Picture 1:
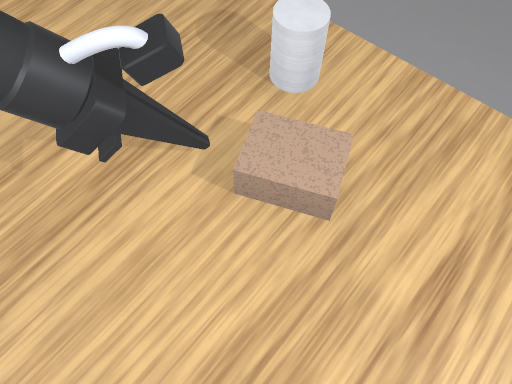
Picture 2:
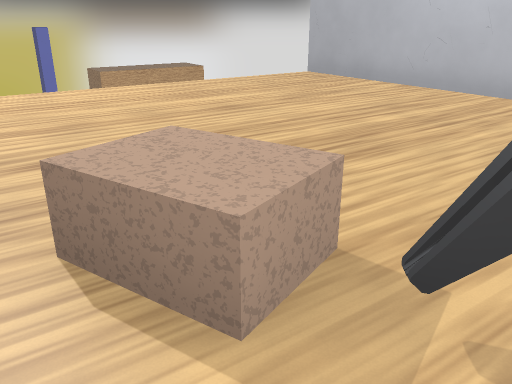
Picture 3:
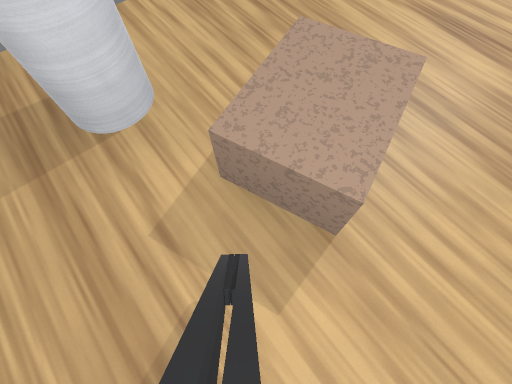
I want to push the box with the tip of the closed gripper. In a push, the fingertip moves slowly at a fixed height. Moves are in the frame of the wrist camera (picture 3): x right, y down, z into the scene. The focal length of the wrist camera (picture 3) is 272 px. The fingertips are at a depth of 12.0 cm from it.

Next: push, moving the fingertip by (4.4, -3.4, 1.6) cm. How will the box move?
It slides, and turns counterclockwise by about 15° (seen from above).
